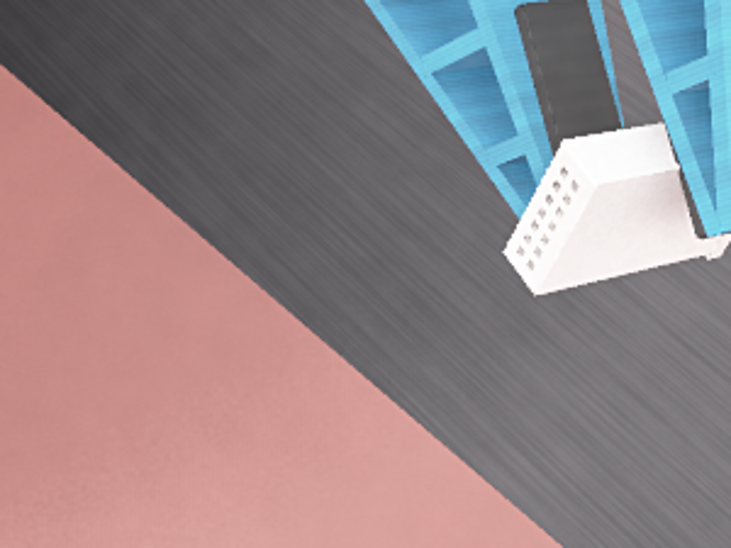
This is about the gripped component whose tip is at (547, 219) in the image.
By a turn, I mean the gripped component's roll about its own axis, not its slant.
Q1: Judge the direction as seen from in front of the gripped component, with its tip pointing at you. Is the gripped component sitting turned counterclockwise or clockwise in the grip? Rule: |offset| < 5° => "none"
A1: counterclockwise

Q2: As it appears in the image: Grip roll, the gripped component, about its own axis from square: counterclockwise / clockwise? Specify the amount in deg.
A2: 32° counterclockwise

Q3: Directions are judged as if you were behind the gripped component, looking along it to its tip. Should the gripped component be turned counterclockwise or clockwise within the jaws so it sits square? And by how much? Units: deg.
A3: 32° counterclockwise

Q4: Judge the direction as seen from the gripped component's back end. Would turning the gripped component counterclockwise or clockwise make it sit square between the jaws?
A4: counterclockwise

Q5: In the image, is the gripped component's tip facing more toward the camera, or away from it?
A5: toward
